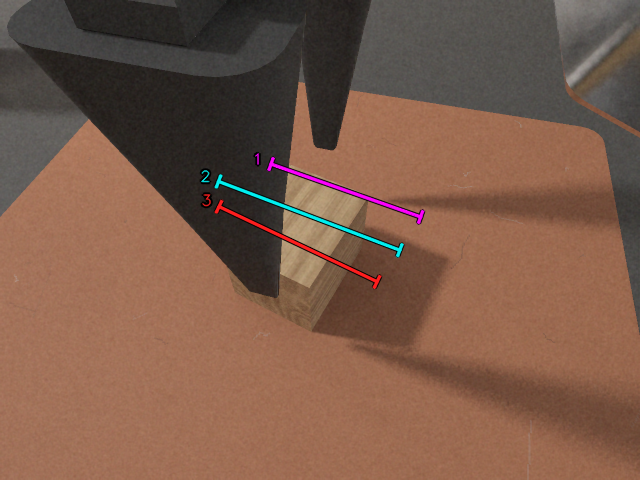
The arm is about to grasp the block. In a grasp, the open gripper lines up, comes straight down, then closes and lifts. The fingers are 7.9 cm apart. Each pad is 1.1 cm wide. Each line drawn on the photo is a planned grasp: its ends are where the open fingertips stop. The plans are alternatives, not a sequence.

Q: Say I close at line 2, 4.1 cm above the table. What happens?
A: The fingers miss it, and close on air.

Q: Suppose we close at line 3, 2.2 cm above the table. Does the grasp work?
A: Yes.
